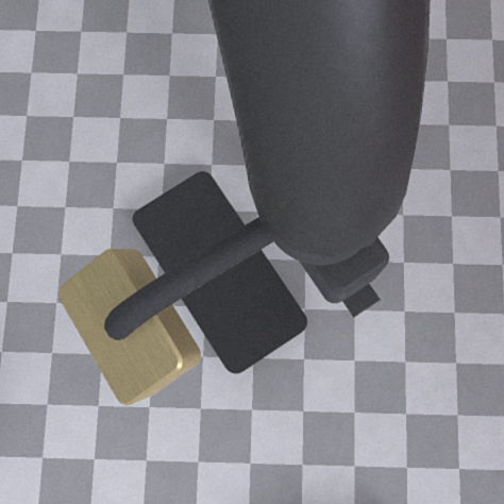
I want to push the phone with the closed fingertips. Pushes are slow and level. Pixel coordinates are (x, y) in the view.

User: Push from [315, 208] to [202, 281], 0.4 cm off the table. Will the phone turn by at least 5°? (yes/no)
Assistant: no
